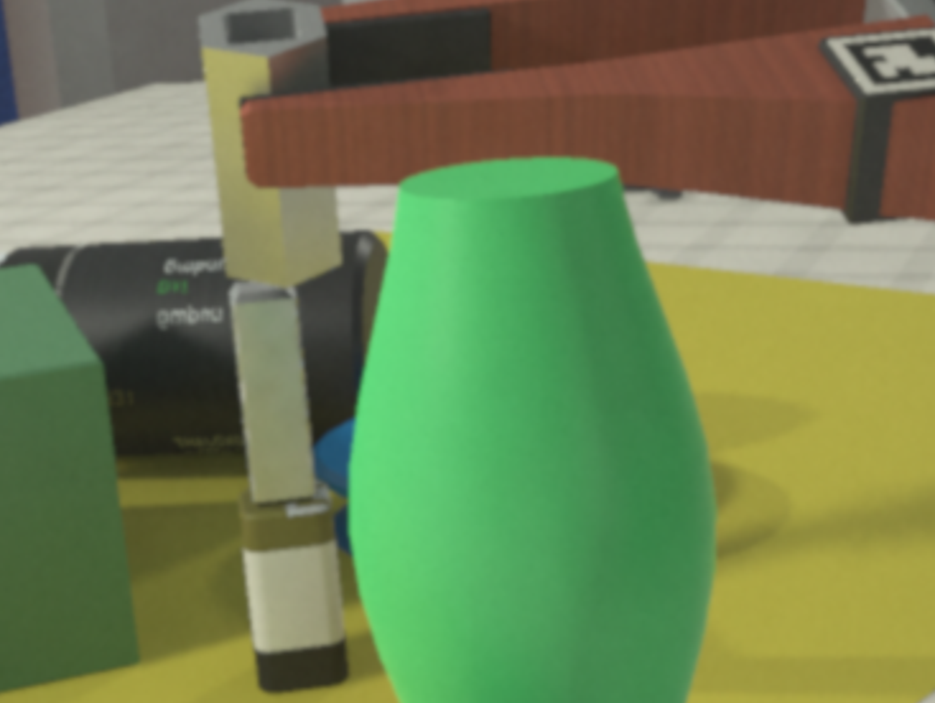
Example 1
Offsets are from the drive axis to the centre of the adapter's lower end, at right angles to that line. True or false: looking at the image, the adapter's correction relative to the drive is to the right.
False
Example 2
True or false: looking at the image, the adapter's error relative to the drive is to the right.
True
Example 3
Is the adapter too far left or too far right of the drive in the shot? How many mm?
Right, 3 mm
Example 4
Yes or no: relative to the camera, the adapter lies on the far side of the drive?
No
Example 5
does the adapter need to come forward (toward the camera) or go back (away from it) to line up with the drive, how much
back, 3 mm
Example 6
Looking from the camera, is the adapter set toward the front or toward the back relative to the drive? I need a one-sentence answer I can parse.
It is set toward the front.
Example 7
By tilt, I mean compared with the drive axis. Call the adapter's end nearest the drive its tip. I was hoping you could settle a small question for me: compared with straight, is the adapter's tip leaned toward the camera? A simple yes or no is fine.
No
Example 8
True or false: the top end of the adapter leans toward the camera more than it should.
True
